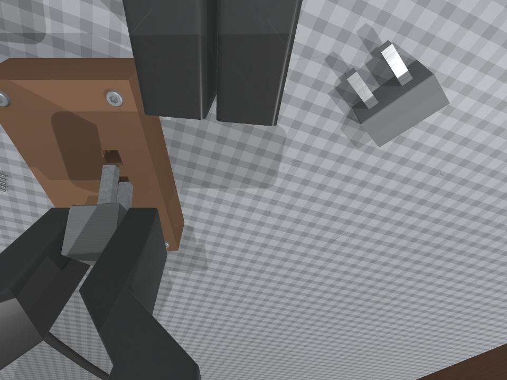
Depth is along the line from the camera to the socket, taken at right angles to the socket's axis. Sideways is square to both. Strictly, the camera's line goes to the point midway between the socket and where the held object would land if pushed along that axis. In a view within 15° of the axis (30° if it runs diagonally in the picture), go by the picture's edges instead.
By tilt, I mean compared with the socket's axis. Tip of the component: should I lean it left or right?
Right.
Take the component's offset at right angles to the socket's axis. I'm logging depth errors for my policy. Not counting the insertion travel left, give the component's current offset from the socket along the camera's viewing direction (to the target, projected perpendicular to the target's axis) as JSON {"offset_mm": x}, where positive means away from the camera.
{"offset_mm": -9}
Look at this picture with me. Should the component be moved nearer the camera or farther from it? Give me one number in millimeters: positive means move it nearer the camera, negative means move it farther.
-9 mm
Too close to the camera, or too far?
Too close.
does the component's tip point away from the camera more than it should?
no
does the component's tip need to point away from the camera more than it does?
yes
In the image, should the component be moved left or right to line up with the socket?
Left
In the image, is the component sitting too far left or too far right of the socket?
Right
